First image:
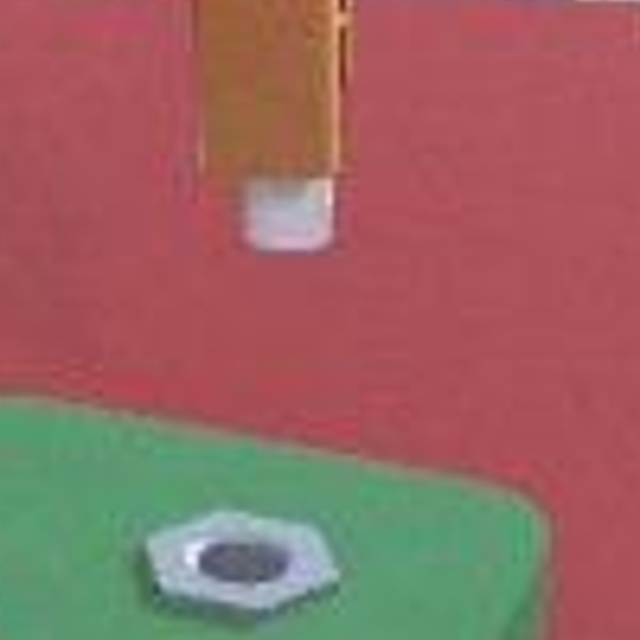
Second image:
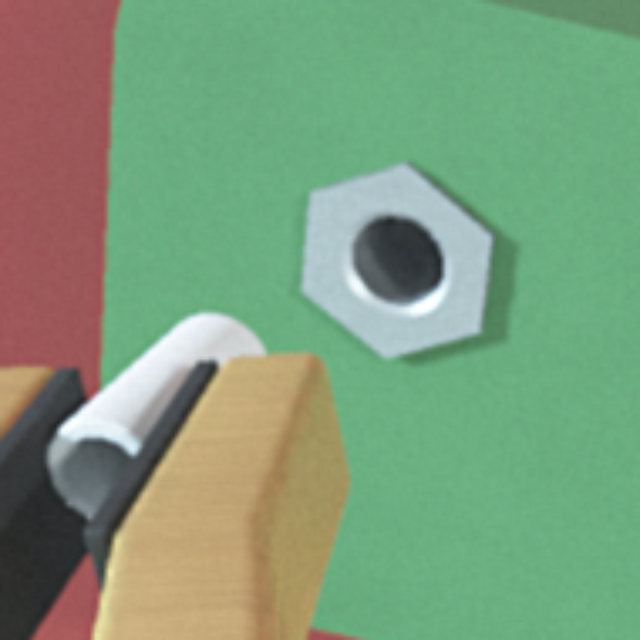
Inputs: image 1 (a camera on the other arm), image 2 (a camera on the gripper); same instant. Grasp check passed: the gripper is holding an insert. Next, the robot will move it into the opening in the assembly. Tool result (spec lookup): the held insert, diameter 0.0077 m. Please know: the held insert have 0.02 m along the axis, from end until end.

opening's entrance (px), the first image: (241, 557)
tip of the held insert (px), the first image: (286, 234)
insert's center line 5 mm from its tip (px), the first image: (289, 181)
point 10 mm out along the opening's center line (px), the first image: (245, 458)
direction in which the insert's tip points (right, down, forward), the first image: [-0.04, 0.94, 0.33]
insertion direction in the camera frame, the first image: [-0.04, 0.94, 0.33]
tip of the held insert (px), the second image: (218, 361)
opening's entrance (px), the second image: (396, 264)
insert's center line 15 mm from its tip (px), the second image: (136, 440)
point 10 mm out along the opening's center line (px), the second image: (360, 301)
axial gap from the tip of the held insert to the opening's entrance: 30 mm
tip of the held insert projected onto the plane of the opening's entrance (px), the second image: (349, 237)
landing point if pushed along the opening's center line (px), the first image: (271, 539)

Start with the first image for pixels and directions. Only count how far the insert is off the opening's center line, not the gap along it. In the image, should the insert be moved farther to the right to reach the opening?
No

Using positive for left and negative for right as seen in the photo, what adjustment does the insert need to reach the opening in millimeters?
+3 mm

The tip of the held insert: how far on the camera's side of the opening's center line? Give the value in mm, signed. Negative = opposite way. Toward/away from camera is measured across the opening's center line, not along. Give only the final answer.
-4

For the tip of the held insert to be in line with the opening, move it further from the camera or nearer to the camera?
nearer

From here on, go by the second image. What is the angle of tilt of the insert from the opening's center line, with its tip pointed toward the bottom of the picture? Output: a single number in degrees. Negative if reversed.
0
